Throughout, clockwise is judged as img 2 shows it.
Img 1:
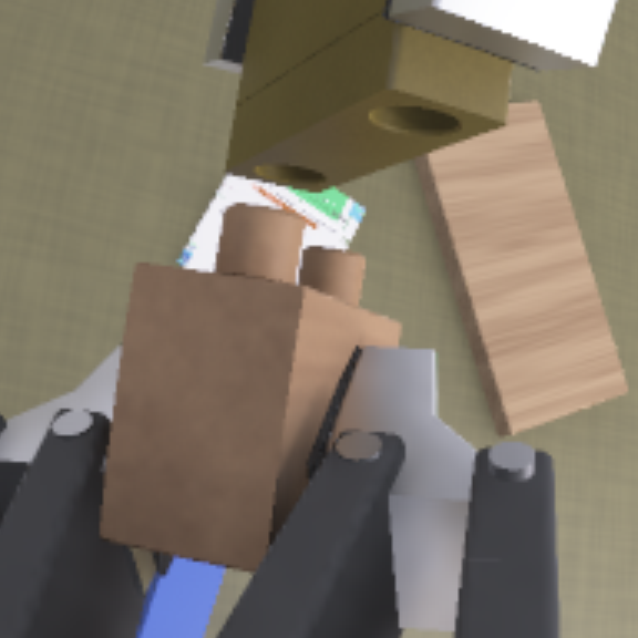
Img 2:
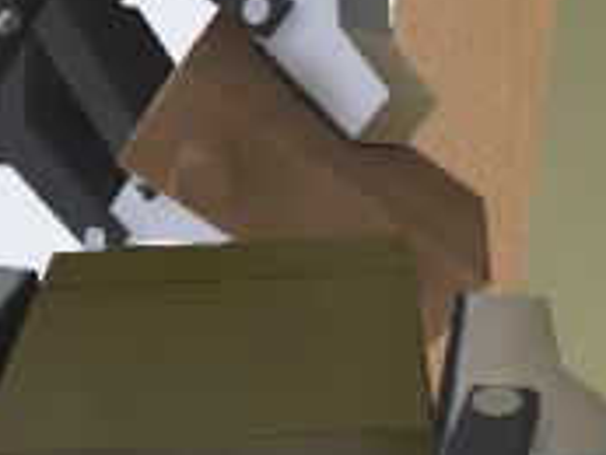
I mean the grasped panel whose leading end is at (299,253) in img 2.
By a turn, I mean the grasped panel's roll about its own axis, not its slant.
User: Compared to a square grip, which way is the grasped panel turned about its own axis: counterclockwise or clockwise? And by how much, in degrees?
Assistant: 0 degrees

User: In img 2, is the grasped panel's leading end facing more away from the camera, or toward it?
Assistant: toward
